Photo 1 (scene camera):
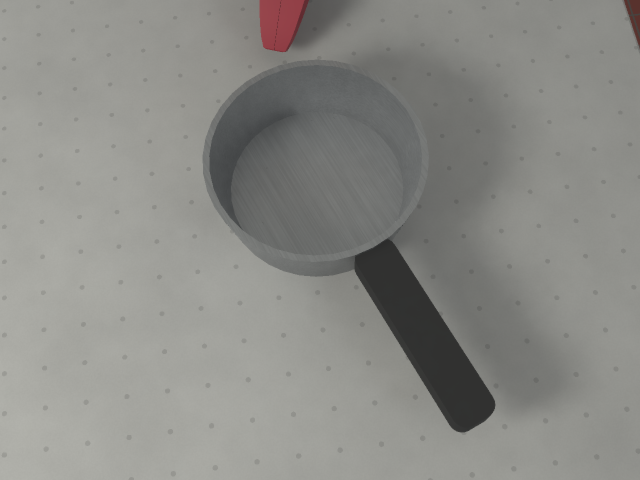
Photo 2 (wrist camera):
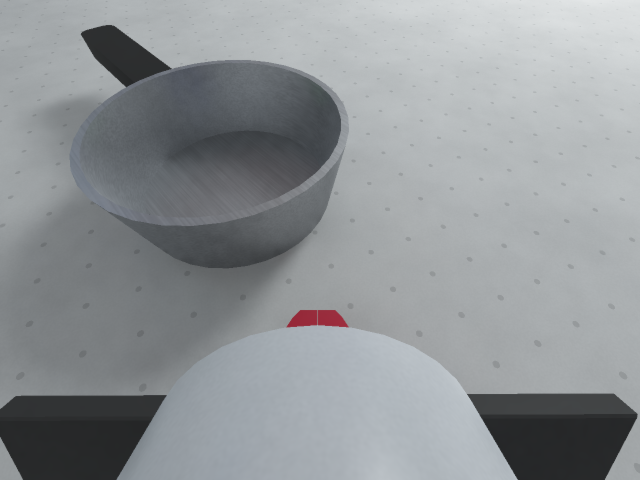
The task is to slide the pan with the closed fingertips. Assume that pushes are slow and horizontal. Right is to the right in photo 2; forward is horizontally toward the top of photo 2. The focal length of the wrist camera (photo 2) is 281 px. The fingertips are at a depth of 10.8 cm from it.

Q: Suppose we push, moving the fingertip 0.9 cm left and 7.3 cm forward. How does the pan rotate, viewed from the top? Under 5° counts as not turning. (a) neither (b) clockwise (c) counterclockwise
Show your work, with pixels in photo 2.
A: The push goes from (317, 316) to (300, 181).
In photo 2, it goes mostly up.
The center of mass is at (223, 159). Projected to the push's height, it's at (226, 167).
The push's line passes right of the center of mass.
Pushing up, right of the center of mass, turns it counterclockwise.
Answer: c

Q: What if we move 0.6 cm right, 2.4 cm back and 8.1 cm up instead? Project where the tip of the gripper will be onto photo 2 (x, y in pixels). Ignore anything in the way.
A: (381, 277)
